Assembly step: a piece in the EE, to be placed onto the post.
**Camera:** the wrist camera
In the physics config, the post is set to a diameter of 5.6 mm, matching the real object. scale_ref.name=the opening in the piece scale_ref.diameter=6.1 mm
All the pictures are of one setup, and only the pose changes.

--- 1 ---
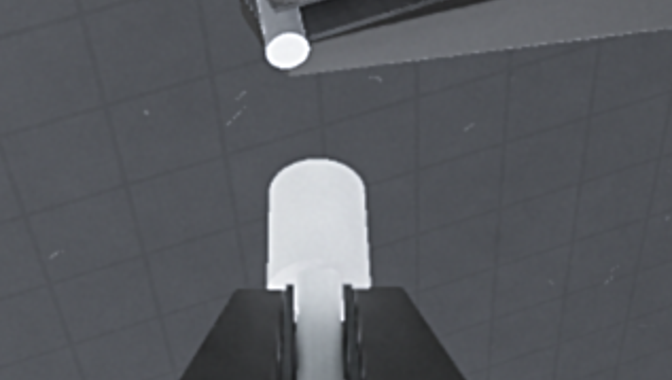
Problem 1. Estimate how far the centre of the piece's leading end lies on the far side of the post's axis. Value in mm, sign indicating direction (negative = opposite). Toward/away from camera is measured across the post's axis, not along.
3.0
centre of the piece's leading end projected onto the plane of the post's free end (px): (289, 68)
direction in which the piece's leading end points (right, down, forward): [0.05, -0.70, 0.71]

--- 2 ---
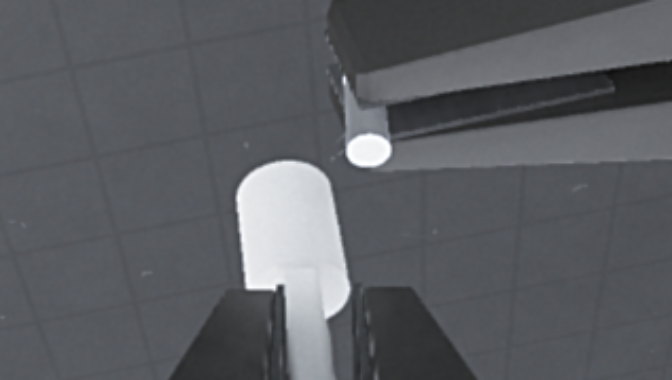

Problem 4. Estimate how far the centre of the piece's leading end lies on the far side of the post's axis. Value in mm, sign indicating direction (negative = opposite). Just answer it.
-4.4

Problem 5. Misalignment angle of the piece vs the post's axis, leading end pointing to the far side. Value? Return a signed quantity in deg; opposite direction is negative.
0.1
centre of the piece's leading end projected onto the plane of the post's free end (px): (284, 129)
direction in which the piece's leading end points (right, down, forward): [-0.06, -0.70, 0.72]

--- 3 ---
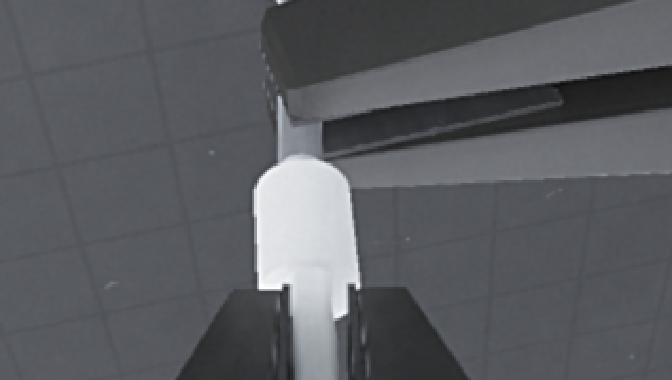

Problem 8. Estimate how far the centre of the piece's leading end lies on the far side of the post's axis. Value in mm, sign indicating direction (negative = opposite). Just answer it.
0.0
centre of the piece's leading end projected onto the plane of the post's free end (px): (301, 170)
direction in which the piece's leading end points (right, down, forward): [0.00, -0.71, 0.71]
